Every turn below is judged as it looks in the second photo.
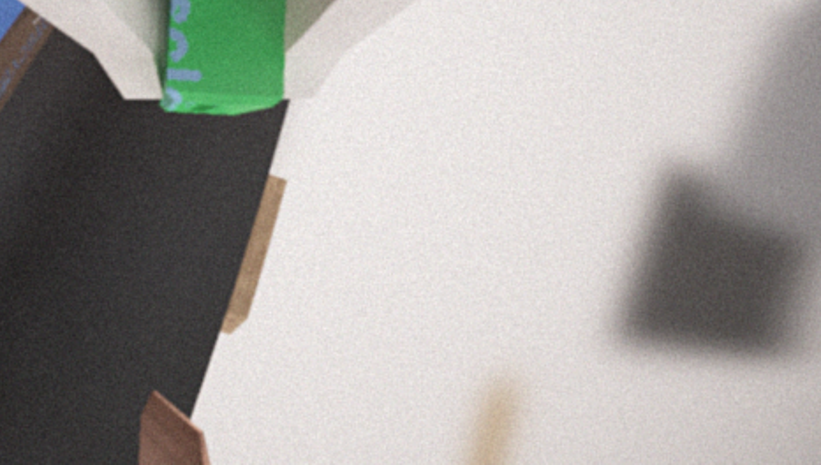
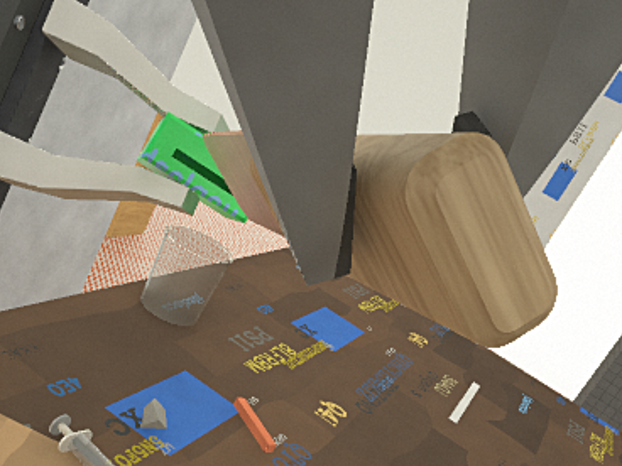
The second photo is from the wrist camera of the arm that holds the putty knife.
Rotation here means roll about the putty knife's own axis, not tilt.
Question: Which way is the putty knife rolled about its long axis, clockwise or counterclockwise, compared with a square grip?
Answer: counterclockwise
